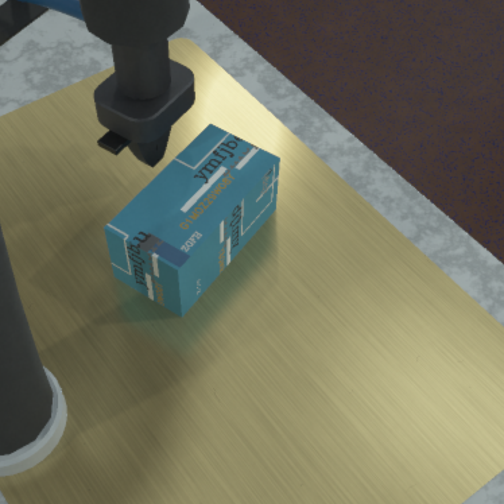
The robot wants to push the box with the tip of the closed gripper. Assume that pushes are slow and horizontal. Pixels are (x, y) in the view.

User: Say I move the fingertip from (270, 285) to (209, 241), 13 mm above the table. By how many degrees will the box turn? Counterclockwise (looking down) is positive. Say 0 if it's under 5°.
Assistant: 0
